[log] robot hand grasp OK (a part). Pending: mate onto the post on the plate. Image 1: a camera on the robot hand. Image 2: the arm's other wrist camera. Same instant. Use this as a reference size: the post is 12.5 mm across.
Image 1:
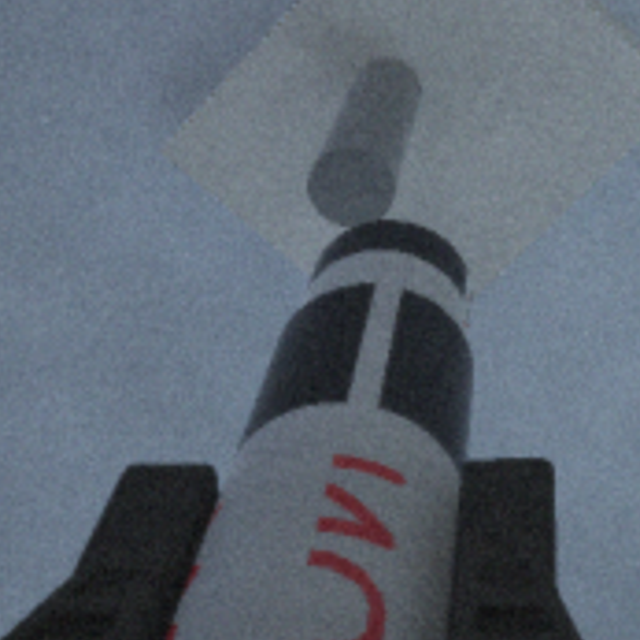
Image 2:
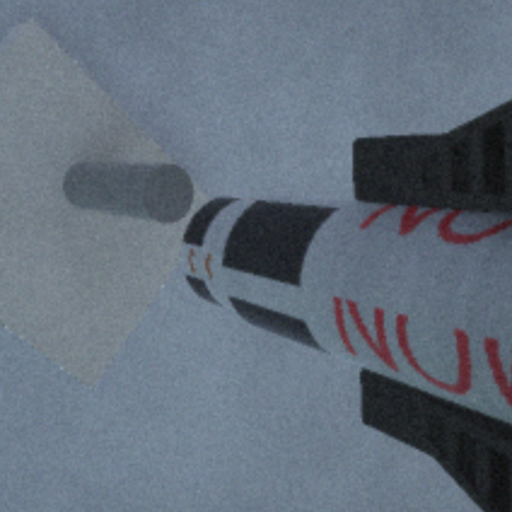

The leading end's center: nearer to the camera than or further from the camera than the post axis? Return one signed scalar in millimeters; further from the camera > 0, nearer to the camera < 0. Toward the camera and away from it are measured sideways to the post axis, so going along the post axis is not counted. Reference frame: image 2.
-0.6

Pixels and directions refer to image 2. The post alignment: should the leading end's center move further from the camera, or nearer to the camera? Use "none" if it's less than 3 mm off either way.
none

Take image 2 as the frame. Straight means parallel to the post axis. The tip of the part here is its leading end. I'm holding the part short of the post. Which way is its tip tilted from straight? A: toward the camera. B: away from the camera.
B

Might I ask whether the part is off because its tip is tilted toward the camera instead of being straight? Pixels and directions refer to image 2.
No
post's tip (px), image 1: (351, 187)
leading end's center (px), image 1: (392, 289)
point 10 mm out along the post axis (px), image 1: (339, 219)
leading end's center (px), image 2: (228, 250)
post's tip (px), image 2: (168, 193)
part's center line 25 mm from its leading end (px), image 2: (323, 271)
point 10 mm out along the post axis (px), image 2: (196, 196)
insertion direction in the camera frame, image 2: [-0.52, -0.06, 0.85]
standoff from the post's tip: 23.3 mm
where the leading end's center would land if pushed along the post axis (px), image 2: (159, 235)
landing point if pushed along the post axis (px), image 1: (411, 204)

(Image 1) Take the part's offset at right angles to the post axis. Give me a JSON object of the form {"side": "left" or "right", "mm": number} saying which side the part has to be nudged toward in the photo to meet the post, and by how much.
{"side": "left", "mm": 8.9}
